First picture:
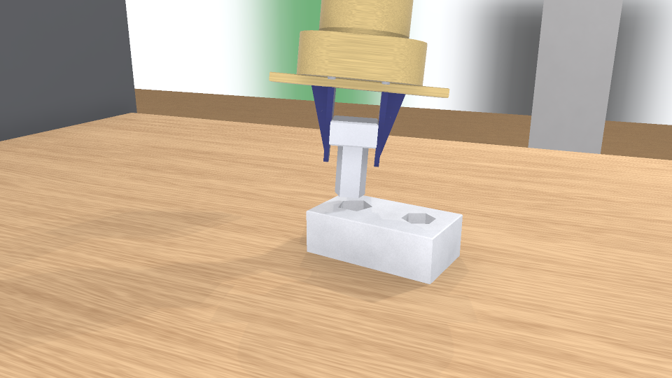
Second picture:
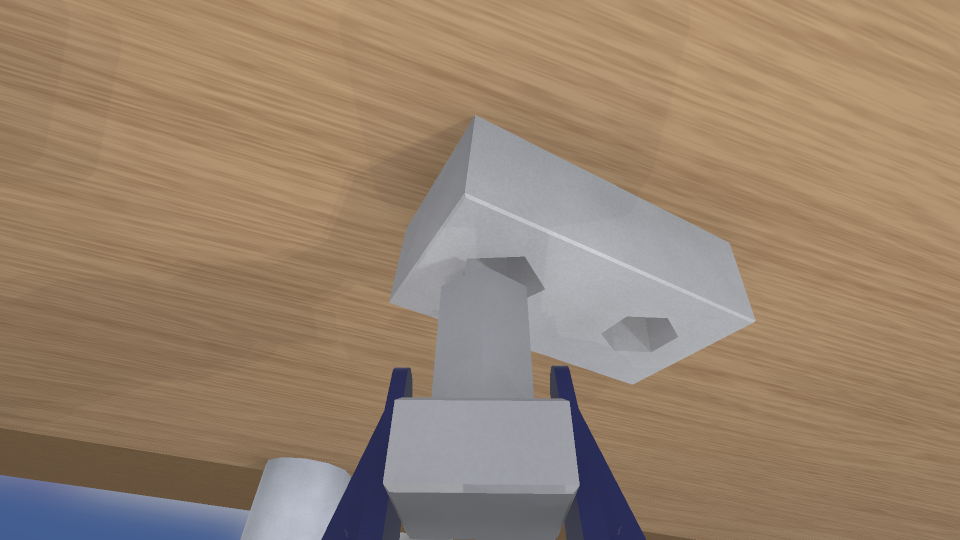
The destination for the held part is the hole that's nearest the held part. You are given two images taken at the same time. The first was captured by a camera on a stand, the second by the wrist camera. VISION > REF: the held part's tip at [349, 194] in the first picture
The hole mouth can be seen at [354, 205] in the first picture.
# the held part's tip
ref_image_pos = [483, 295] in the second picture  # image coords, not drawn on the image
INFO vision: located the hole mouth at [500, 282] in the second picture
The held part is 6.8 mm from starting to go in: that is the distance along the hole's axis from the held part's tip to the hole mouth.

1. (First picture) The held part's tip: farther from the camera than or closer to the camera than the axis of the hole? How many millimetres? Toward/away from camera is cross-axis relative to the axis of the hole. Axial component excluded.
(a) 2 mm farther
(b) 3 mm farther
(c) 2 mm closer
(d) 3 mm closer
b
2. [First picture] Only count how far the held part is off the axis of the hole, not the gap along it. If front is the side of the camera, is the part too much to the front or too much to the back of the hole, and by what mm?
Too much to the back, 3 mm.
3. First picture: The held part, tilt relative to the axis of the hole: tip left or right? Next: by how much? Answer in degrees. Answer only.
4° left
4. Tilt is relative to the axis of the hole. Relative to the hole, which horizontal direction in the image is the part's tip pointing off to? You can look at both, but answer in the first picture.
Left
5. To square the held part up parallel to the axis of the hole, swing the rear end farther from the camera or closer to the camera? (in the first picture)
closer
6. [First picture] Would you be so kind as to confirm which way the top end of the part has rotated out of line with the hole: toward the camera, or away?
Away
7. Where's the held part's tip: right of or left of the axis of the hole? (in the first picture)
left
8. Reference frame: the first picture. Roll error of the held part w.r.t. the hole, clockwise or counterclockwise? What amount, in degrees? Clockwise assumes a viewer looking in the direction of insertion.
29° counterclockwise
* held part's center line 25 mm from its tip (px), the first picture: [352, 158]
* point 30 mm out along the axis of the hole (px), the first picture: [355, 162]
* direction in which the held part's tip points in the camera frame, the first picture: [-0.07, 0.97, 0.24]
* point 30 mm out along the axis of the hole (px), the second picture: [493, 388]
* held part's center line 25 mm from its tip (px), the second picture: [482, 385]
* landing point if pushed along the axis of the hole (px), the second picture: [485, 273]
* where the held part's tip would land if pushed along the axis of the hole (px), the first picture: [349, 203]
